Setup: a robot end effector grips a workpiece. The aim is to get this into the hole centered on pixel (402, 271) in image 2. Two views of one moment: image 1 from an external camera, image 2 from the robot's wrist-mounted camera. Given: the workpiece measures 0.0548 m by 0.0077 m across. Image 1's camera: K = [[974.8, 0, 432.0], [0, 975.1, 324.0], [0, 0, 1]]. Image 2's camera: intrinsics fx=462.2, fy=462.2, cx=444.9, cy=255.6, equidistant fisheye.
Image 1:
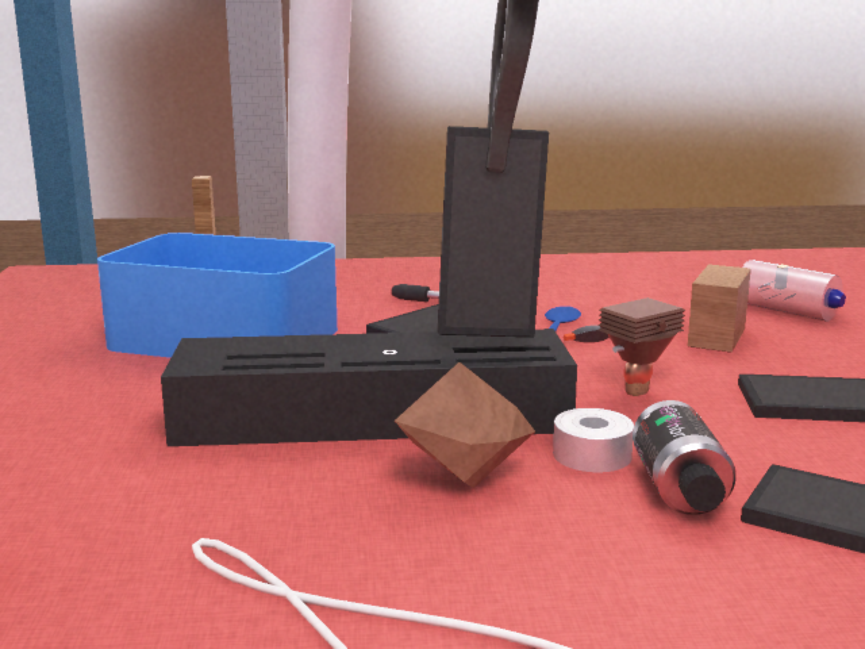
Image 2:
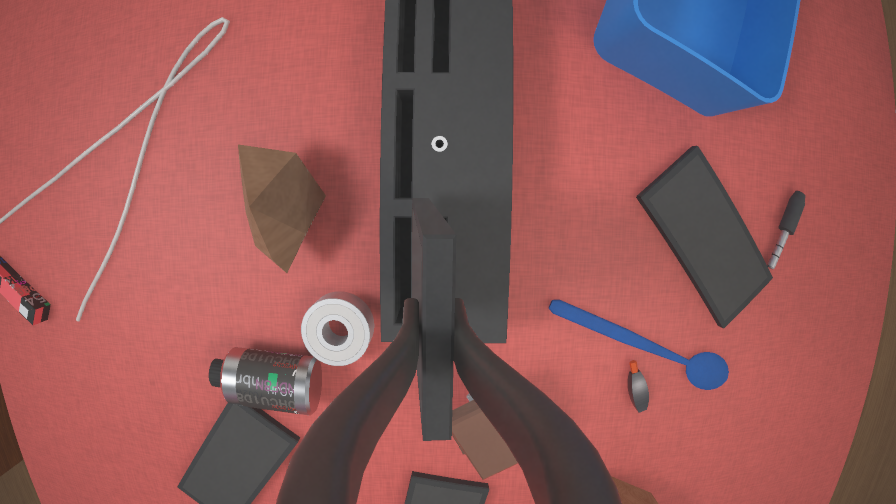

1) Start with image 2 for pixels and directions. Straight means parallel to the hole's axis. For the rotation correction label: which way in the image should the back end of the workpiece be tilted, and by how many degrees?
Left, 5°
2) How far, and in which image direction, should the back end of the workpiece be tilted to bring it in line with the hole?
5° to the left
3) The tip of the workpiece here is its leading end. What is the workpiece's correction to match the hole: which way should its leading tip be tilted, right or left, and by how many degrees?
Right, 5 degrees
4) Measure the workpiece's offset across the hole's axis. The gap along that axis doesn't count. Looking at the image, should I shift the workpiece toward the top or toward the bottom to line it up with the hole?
Shift it toward the bottom of the image.
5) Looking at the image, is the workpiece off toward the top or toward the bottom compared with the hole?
It's off toward the top of the image.
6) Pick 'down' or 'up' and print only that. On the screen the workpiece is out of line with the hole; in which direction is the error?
up
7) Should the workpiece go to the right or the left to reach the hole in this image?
The left
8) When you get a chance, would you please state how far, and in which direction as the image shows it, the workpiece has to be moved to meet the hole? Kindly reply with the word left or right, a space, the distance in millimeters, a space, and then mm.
left 9.3 mm
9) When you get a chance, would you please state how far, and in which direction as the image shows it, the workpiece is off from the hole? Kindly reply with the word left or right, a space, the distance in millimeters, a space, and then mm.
right 9.3 mm
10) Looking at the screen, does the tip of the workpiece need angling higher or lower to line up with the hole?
Lower
